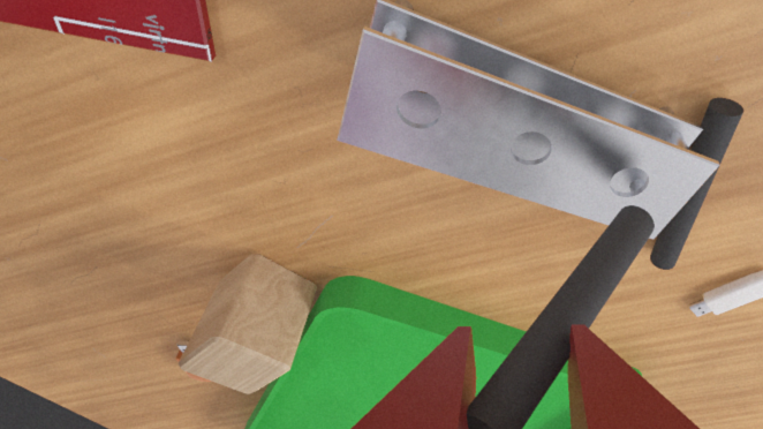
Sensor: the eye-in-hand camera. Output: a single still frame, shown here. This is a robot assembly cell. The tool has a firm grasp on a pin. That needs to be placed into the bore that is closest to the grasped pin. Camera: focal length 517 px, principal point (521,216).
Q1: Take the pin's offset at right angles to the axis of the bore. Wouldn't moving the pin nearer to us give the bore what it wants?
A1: Yes
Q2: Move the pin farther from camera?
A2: No
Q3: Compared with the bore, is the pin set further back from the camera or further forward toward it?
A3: Further back
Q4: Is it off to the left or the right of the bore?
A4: left
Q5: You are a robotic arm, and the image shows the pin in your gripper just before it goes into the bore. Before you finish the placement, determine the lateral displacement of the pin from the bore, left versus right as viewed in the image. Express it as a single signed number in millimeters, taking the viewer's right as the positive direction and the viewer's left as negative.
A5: -0.8 mm
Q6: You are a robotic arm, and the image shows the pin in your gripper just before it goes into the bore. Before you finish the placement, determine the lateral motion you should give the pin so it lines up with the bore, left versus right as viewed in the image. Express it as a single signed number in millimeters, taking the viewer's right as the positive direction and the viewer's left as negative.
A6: +0.8 mm
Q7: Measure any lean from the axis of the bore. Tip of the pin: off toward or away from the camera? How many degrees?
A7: Away, 17°
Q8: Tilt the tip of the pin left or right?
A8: Left
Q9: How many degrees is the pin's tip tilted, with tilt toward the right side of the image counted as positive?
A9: 30°
